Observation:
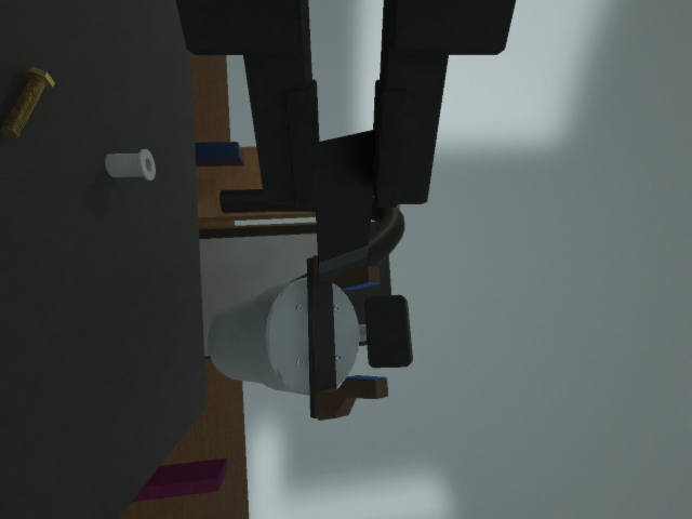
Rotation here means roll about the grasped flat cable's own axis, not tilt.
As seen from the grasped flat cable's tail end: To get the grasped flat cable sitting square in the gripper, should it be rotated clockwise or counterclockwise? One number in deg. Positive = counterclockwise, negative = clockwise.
-29

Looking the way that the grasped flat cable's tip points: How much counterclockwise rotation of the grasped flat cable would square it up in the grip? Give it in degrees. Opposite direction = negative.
-29

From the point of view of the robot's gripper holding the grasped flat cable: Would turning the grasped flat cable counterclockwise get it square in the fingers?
no

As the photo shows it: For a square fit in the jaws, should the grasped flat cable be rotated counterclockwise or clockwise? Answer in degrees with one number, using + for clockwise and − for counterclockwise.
29
